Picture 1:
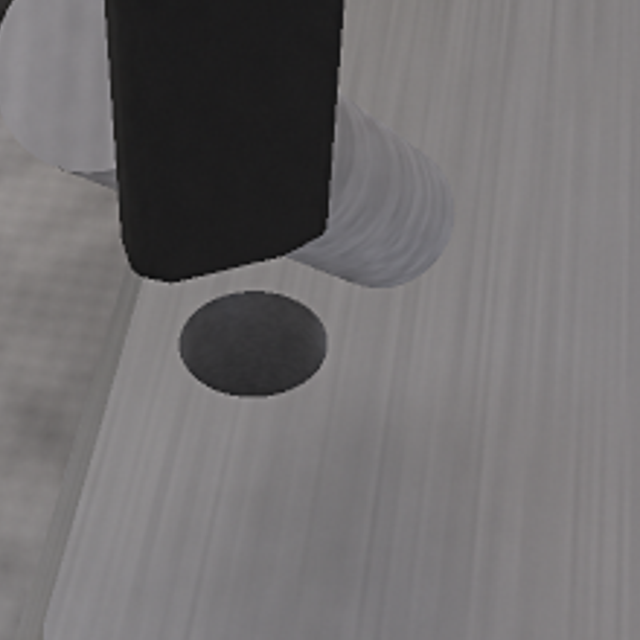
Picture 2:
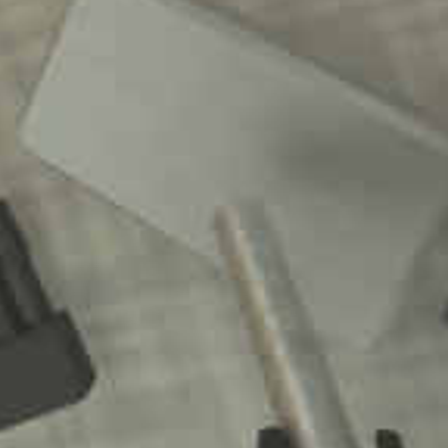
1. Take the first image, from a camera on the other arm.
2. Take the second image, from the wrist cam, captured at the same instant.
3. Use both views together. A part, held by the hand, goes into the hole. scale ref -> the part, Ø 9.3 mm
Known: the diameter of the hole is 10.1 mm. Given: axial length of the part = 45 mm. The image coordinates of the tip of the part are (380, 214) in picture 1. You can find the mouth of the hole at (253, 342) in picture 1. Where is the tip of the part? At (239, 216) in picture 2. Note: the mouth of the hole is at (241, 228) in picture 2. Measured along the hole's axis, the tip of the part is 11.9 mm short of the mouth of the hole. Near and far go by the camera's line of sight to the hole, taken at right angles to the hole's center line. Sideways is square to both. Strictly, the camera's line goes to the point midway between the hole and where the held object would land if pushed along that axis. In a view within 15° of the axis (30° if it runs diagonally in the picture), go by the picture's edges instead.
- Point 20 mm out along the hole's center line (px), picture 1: (248, 110)
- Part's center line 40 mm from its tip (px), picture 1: (139, 82)
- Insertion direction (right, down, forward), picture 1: [0.07, 0.72, 0.69]
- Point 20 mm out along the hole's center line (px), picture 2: (210, 288)
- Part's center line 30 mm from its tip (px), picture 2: (307, 409)
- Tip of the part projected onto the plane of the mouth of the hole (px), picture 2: (255, 186)
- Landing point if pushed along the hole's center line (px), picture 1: (375, 346)
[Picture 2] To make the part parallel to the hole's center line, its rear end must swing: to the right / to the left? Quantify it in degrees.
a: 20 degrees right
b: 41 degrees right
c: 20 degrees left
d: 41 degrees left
d
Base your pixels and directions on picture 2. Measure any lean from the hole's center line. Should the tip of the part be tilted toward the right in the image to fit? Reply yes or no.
yes
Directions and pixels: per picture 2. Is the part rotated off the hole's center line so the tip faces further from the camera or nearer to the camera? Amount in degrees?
Nearer, 13 degrees
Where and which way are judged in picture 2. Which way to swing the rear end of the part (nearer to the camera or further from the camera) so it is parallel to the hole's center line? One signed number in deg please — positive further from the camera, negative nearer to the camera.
-13
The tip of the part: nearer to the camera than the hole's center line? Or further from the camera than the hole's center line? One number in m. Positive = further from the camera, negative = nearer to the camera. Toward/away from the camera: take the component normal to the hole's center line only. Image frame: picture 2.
-0.008
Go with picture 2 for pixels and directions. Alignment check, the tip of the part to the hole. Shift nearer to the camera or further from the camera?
Further
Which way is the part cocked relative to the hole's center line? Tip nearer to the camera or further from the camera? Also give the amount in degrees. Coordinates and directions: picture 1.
Further, 40 degrees
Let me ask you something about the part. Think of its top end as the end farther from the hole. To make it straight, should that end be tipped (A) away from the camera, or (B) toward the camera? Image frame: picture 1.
A
